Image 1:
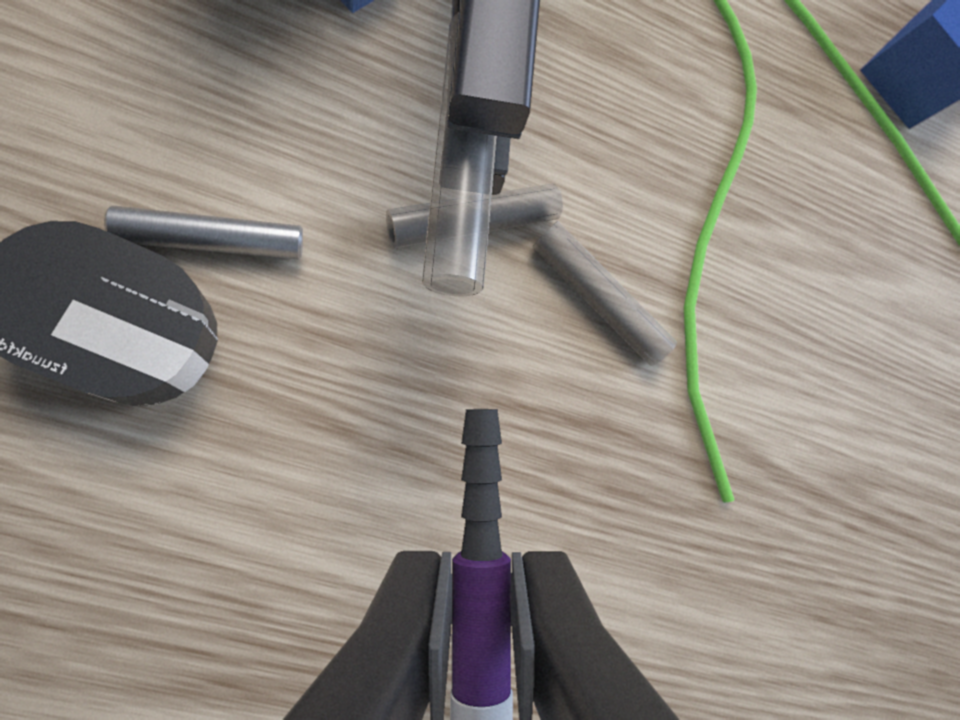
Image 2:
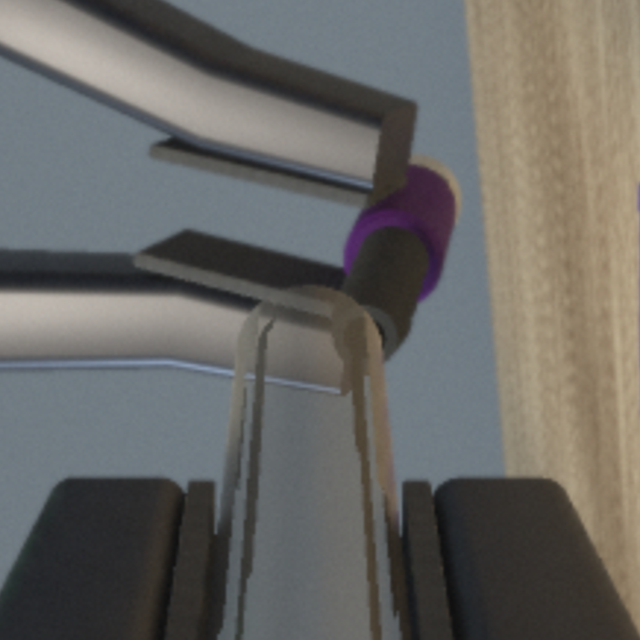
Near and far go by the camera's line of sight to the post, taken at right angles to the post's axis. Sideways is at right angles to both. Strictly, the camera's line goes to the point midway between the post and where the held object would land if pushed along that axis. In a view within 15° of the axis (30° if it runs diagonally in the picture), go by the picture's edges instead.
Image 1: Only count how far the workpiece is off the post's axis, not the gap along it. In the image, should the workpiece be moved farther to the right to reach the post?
Yes

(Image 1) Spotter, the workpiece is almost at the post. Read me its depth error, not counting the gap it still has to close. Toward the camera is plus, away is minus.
+2.2 mm

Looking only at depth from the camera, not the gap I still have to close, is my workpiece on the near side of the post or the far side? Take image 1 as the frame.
It's on the near side.

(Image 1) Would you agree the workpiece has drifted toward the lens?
Yes

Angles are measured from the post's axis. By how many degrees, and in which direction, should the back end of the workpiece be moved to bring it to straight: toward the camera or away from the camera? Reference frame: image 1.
8.9°, toward the camera

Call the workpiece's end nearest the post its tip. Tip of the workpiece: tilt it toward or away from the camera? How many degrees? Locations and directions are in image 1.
Away, 8.9°

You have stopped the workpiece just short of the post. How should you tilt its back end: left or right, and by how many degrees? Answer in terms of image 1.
Left, 4.8°

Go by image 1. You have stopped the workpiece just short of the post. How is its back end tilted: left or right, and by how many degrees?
Right, 4.8°

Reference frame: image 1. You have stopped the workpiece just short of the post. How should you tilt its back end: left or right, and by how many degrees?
Left, 4.8°
